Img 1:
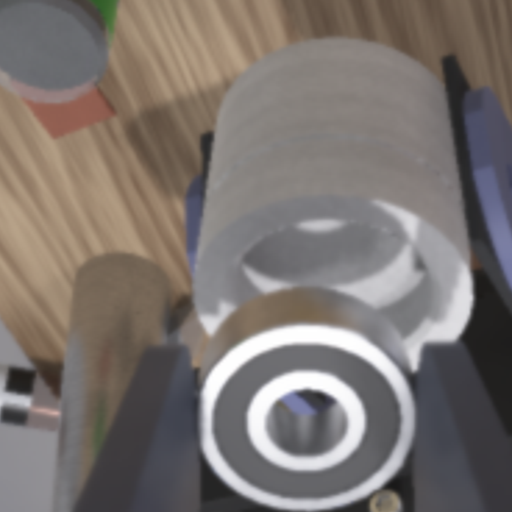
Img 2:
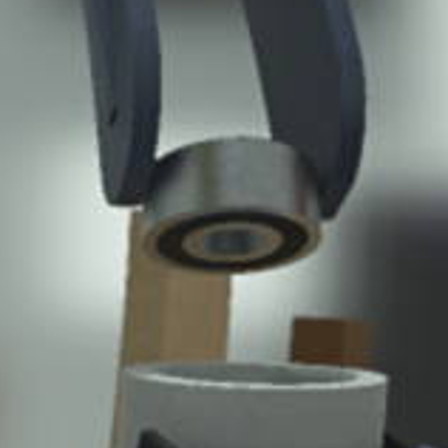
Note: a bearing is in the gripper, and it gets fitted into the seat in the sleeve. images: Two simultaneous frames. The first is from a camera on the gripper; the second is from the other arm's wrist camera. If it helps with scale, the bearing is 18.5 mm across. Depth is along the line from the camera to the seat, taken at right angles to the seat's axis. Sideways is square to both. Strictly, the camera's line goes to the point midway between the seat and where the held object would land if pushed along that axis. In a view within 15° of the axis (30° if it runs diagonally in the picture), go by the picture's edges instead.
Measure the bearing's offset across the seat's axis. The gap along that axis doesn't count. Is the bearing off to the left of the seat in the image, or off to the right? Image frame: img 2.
It's off to the left.
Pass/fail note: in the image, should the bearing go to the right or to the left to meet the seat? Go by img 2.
To the right
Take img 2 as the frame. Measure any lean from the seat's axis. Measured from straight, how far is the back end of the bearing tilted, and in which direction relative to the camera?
19°, away from the camera
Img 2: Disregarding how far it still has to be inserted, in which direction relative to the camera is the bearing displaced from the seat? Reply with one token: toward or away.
away
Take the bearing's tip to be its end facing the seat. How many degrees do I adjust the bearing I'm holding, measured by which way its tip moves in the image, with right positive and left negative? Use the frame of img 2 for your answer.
-3°
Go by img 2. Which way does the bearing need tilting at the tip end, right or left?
Left
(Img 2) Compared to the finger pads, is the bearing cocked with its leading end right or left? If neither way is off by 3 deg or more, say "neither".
neither
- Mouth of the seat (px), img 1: (332, 300)
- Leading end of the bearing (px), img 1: (306, 380)
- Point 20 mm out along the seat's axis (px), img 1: (325, 473)
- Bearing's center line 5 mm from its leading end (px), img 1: (306, 412)
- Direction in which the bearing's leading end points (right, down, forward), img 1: [-0.04, -0.50, 0.87]
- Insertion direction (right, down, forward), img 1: [0.02, -0.76, 0.65]
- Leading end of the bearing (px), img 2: (232, 243)
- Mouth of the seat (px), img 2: (254, 373)
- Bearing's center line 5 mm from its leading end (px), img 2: (229, 194)
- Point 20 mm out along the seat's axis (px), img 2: (257, 156)
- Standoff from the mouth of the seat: 12.1 mm
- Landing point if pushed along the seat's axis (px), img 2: (228, 371)
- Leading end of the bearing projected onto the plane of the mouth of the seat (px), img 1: (311, 281)
